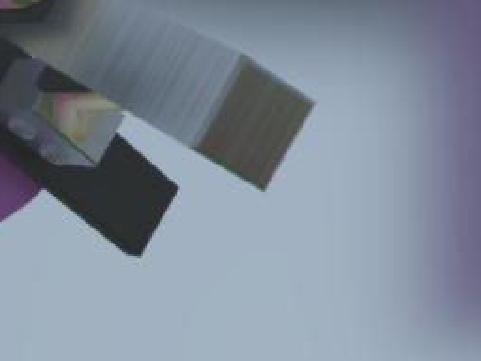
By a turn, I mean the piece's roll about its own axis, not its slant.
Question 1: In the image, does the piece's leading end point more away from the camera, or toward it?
Toward
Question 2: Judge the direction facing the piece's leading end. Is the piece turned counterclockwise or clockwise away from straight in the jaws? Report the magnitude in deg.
Counterclockwise, 11°
